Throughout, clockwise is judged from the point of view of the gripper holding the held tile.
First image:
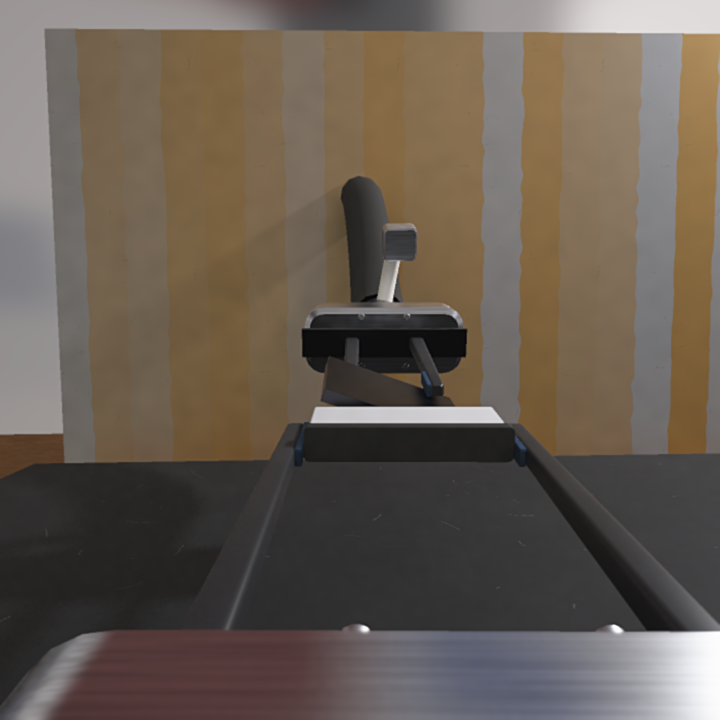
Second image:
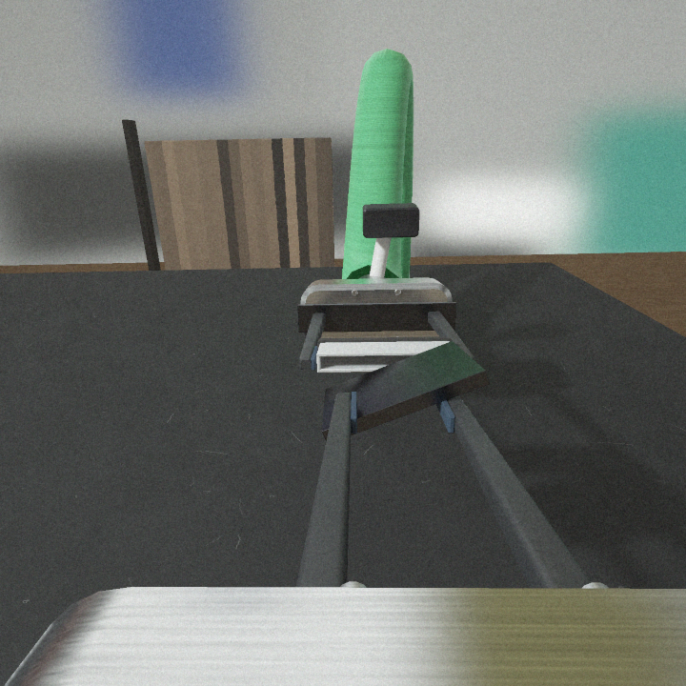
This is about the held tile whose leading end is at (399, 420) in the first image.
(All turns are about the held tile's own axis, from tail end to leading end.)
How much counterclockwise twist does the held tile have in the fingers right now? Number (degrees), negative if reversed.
20

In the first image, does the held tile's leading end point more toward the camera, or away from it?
toward

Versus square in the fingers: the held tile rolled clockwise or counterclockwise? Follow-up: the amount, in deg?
counterclockwise, 20°
